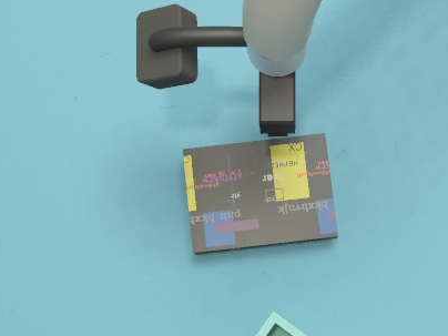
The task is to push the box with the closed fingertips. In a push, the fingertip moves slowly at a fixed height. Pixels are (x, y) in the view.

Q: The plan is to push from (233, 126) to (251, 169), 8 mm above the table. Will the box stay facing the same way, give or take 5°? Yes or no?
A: Yes
